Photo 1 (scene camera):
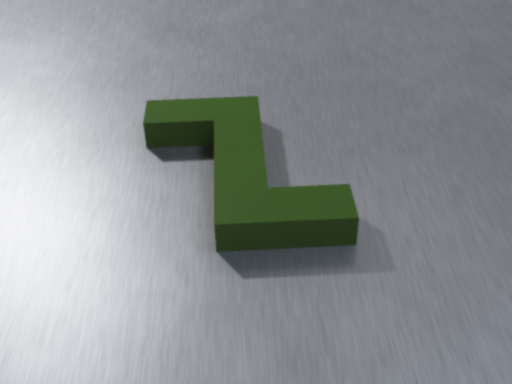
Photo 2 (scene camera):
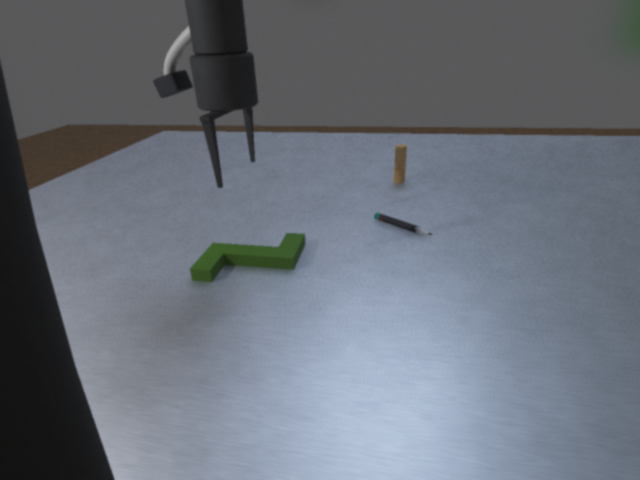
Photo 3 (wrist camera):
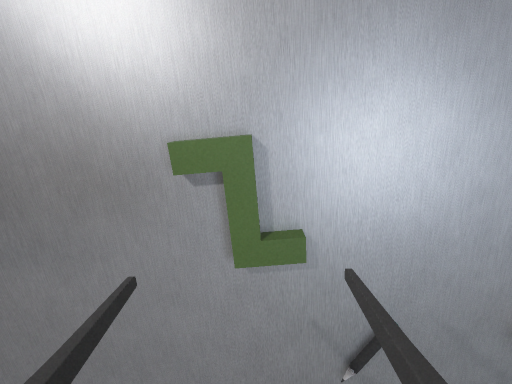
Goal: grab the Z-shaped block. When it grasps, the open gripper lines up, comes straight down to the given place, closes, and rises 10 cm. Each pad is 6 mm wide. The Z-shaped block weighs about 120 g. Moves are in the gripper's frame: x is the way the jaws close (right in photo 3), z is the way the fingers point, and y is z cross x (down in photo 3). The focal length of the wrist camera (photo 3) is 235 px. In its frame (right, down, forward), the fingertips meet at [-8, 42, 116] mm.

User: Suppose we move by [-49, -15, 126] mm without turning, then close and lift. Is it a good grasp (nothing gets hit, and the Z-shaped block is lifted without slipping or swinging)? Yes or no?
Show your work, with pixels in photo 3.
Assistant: Open fingertips: [145, 187] and [249, 183]
Their height above the table: 8 mm
Way in: a finger hits the Z-shaped block at [249, 189].
Answer: No

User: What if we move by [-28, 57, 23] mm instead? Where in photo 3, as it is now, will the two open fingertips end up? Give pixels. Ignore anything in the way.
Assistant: [127, 333] and [283, 327]

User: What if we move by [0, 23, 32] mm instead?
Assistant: [166, 277] and [323, 272]

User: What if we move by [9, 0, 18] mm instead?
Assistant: [167, 259] and [348, 252]

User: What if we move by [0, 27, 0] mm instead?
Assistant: [145, 324] and [340, 317]

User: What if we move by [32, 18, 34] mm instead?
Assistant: [214, 268] and [372, 263]

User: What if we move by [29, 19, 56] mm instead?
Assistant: [215, 252] and [353, 247]

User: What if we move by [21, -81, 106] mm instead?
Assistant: [205, 113] and [329, 108]

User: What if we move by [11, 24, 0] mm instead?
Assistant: [165, 318] and [362, 311]
